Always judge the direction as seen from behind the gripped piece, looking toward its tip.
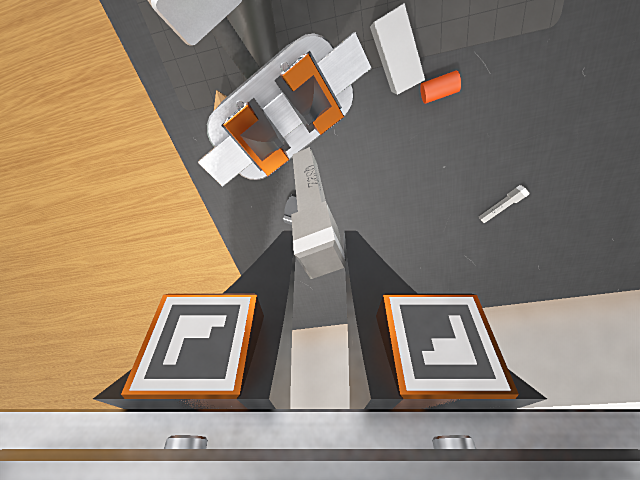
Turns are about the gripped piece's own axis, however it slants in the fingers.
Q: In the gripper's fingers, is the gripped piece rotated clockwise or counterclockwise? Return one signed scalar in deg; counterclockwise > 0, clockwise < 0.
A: 21
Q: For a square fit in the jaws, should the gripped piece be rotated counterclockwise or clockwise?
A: clockwise
